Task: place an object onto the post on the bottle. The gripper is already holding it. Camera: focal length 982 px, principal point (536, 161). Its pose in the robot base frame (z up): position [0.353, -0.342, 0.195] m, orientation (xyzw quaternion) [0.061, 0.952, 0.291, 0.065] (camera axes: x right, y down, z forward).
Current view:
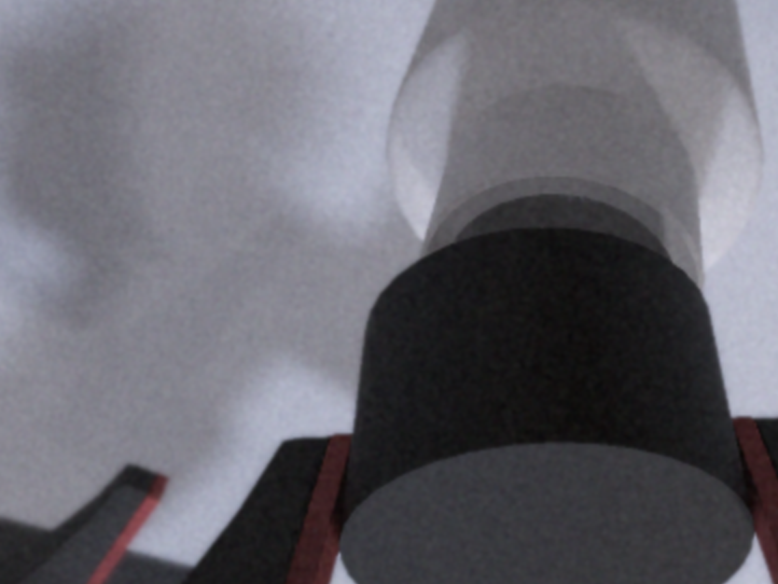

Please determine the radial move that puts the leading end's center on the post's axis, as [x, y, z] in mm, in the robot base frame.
[-1.6, 0.3, 0.0]

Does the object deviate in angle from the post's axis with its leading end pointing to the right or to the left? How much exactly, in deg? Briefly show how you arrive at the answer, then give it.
Leading end at (539, 344)
20 mm back along its center line: (545, 510)
If it were straight, that would be at (520, 493)
The difference has a component of 26.9 px to the right
At about 10.33 px/mm, that's 26.9 / 10.33 = 2.6 mm
Its tail end leans asin(2.6 / 20) = 7° that way, so its leading end points to the left
Answer: 7° left

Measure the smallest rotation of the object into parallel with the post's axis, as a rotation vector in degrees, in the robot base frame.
[9, 6, 0]

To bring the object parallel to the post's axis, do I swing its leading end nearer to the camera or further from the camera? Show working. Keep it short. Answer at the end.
Leading end at (539, 344)
20 mm back along its center line: (545, 510)
If it were straight, that would be at (520, 493)
The difference has a component of 17.6 px further from the camera
At about 6.46 px/mm, that's 17.6 / 6.46 = 2.7 mm
Its tail end leans asin(2.7 / 20) = 8° that way, so its leading end points nearer to the camera
Answer: further

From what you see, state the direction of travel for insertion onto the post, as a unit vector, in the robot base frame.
[0.00, 0.00, -1.00]

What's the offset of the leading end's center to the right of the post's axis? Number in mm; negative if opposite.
-1.6

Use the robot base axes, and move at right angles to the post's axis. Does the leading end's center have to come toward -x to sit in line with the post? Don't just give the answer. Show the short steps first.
Move to the right ≈ 1.6 mm, along [-0.97, 0.23, 0.00]
Move further from the camera ≈ -0.1 mm, along [0.23, 0.97, 0.00]
x: 1.6 × -0.97 + -0.1 × 0.23 = -1.6 mm
Answer: yes
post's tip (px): (559, 289)
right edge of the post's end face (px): (696, 305)
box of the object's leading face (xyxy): [365, 225, 711, 437]
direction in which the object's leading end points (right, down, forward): [-0.03, -0.68, 0.73]
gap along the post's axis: 9.4 mm
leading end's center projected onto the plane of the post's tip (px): (545, 288)
